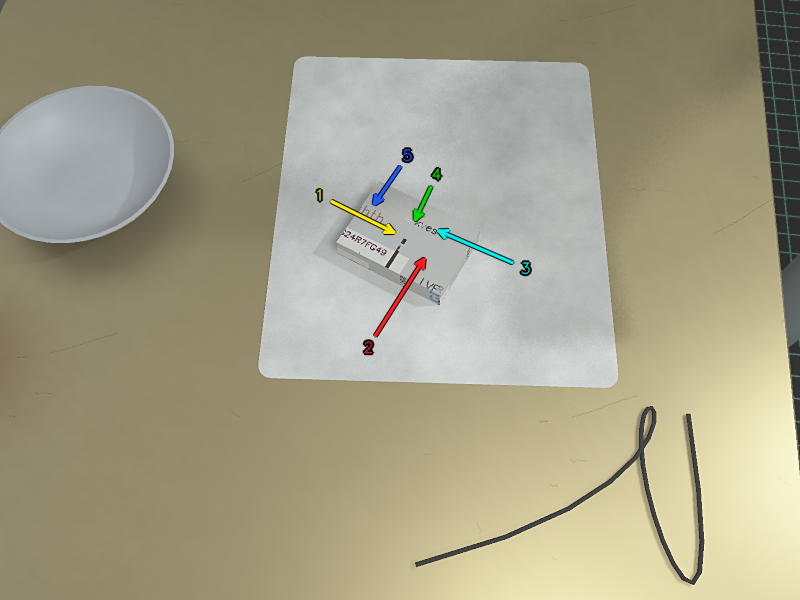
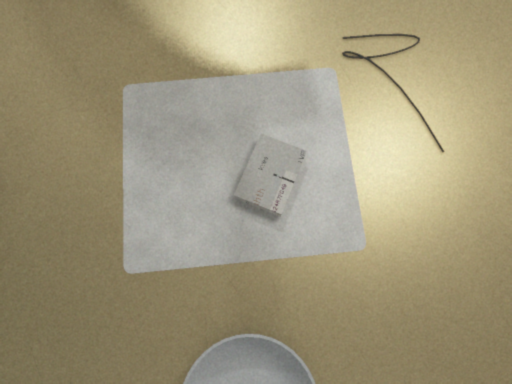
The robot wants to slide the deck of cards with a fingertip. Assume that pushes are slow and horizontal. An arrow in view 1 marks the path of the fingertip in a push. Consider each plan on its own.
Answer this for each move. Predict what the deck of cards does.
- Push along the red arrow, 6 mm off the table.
It slides, and turns counterclockwise by about 40° (seen from above).
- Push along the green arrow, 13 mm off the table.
It slides along with almost no turn.
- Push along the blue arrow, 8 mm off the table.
It slides, and turns counterclockwise by about 20° (seen from above).
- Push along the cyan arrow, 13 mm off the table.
It slides, and turns counterclockwise by about 20° (seen from above).
